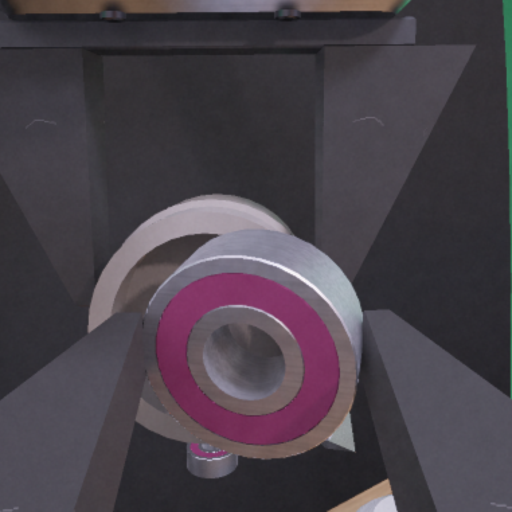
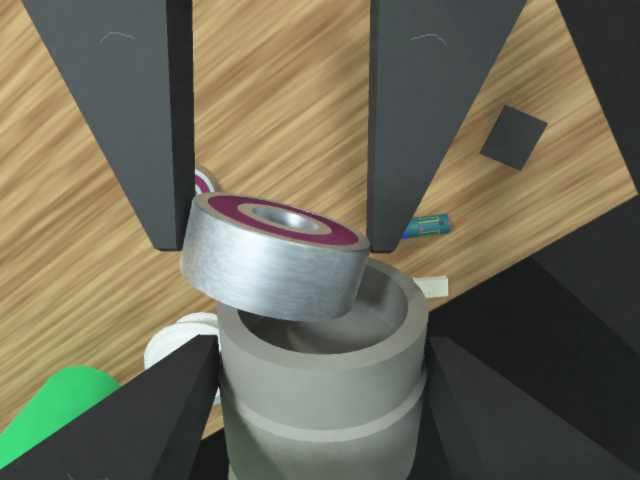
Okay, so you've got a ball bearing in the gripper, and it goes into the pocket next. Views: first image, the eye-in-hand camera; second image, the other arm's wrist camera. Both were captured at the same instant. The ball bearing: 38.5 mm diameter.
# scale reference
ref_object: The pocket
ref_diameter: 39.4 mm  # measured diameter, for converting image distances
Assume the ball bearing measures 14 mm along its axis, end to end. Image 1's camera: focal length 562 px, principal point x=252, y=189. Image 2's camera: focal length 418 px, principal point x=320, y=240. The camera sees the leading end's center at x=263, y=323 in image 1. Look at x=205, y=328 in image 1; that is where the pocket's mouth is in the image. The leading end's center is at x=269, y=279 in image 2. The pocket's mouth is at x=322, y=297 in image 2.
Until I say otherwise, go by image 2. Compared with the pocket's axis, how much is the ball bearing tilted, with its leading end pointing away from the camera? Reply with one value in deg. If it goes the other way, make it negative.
-11.1

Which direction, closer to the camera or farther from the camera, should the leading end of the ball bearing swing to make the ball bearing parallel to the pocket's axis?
farther

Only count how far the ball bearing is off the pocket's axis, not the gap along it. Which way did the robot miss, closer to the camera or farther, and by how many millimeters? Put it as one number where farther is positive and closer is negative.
-2.0 mm

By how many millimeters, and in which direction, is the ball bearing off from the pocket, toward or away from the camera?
2.0 mm toward the camera

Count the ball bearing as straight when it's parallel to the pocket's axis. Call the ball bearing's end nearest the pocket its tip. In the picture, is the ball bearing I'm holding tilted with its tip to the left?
Yes

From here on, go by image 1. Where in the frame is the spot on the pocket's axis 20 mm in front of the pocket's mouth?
x=196, y=362

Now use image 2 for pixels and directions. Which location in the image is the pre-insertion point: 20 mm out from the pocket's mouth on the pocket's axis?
x=323, y=218

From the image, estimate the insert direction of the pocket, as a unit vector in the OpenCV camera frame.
[-0.01, 0.90, 0.43]

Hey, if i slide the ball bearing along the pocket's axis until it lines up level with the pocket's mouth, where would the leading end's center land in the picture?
x=270, y=303

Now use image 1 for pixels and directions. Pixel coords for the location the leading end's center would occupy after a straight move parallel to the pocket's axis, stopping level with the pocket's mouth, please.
x=262, y=314

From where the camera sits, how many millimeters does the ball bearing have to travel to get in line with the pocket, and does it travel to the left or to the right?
11.3 mm, to the left

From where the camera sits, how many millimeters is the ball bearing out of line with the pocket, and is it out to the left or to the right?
11.3 mm, to the right

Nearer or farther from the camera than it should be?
nearer

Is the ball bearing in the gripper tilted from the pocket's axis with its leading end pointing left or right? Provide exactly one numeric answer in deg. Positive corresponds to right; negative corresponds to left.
13.6

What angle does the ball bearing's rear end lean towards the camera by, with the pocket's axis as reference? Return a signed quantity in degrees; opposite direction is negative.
-14.0
